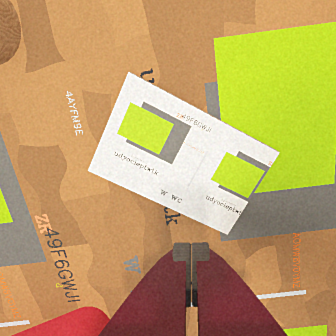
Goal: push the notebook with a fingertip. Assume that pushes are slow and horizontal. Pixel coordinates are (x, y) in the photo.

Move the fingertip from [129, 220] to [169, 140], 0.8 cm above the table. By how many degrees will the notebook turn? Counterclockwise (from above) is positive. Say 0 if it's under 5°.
-24
